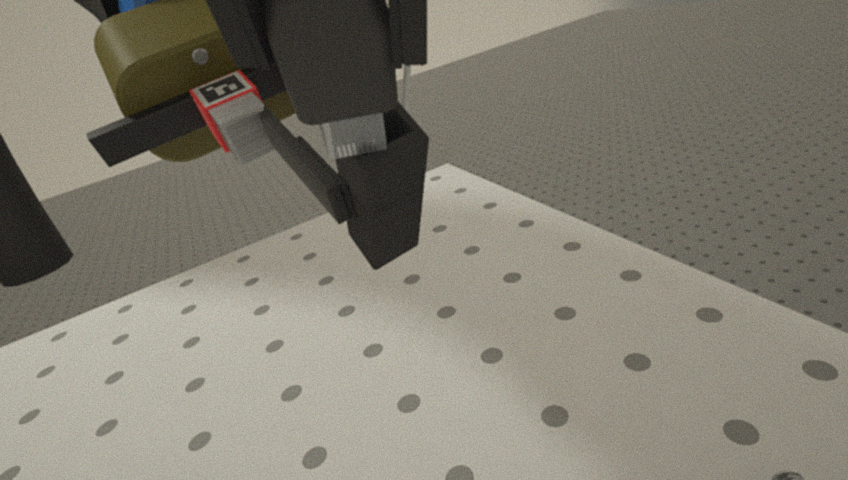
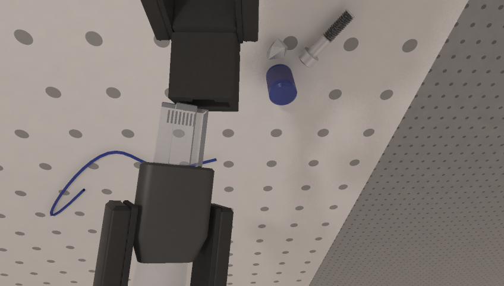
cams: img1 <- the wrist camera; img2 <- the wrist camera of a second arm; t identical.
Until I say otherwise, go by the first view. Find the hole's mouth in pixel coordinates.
(379, 131)
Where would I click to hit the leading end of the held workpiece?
(355, 142)
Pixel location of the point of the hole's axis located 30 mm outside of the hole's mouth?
(374, 4)
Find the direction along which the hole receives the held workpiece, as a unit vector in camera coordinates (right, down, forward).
[-0.06, 0.46, 0.88]
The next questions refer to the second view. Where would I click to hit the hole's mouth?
(206, 105)
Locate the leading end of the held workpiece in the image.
(184, 107)
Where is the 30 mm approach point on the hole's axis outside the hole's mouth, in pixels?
(201, 223)
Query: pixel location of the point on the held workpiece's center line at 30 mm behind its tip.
(169, 225)
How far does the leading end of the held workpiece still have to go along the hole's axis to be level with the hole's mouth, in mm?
0.8 mm
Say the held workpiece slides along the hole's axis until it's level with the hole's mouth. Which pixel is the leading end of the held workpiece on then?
(184, 105)
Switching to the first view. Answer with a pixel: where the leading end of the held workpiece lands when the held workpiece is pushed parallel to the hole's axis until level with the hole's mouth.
(356, 144)
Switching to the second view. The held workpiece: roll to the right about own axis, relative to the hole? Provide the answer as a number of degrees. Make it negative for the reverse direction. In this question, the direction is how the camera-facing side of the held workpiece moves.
22
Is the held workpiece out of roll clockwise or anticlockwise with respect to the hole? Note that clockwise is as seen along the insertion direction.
clockwise
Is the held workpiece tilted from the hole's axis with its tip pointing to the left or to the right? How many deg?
right, 4°
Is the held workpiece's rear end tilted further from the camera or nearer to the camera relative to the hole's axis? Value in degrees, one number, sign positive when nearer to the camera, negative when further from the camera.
0
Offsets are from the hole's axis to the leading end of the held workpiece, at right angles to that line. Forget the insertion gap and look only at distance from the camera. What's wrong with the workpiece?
Too far from the camera.
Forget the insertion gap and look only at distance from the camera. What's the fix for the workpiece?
Move it toward the camera.
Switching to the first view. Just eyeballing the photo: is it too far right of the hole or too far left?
It's too far left.
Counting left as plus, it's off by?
4.9 mm
